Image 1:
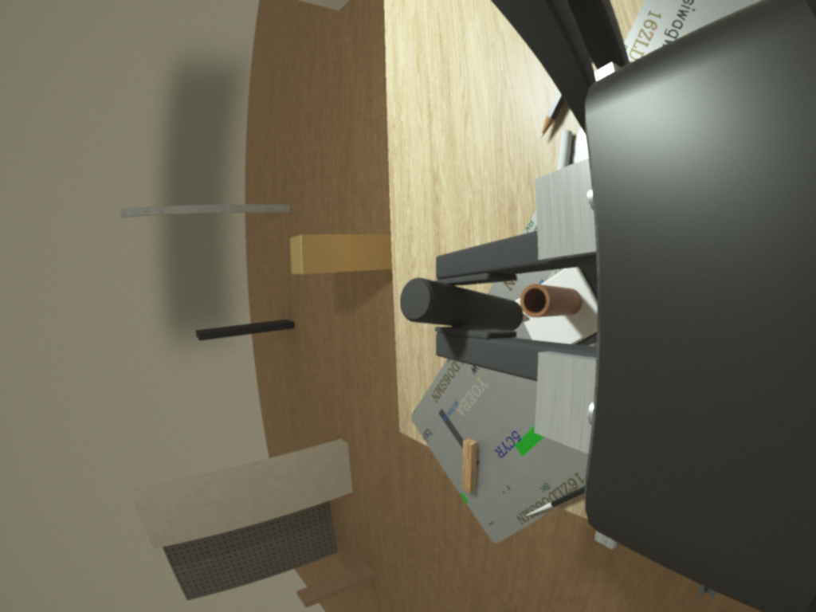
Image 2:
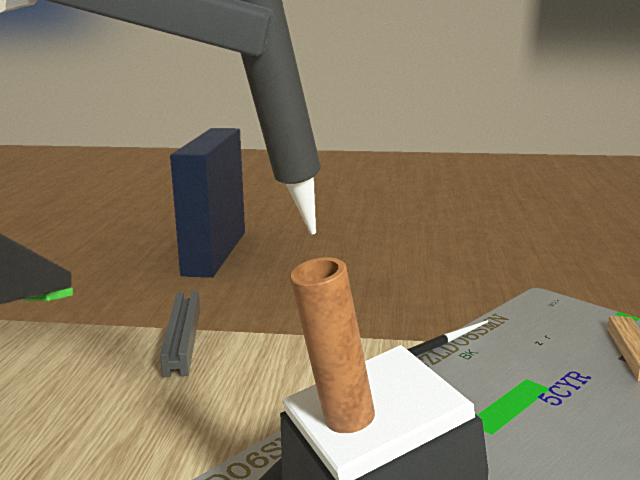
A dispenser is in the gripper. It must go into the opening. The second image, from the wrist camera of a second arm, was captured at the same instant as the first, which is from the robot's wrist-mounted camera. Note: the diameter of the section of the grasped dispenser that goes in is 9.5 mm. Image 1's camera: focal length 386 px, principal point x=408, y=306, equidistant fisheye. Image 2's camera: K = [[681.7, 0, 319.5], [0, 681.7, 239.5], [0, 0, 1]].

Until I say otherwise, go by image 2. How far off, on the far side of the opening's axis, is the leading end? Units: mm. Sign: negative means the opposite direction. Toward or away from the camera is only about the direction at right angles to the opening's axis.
9
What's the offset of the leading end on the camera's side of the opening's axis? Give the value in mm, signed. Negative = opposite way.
-9
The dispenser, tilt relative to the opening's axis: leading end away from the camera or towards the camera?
Away
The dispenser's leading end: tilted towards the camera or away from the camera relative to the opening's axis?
Away
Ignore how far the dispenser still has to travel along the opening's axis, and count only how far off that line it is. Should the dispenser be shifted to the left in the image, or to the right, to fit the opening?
It should be shifted to the left.
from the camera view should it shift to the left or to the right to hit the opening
to the left
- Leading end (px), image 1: x=528, y=319
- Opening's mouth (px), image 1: x=534, y=300
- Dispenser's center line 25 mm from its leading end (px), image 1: x=506, y=315
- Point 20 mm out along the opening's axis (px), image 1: x=518, y=300
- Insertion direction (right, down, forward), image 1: [0.68, 0.00, 0.73]
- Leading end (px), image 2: x=312, y=232
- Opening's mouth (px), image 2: x=317, y=270
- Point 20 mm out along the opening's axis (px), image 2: x=304, y=212
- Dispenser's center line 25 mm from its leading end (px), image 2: x=295, y=162
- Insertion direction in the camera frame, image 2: [0.19, 0.89, 0.41]
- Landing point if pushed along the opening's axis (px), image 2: x=318, y=257
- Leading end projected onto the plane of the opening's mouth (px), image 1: x=535, y=318
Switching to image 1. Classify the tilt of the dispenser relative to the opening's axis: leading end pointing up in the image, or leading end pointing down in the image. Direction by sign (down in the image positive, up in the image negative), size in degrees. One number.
6
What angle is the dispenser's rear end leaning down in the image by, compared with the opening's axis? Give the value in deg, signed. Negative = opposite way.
-6
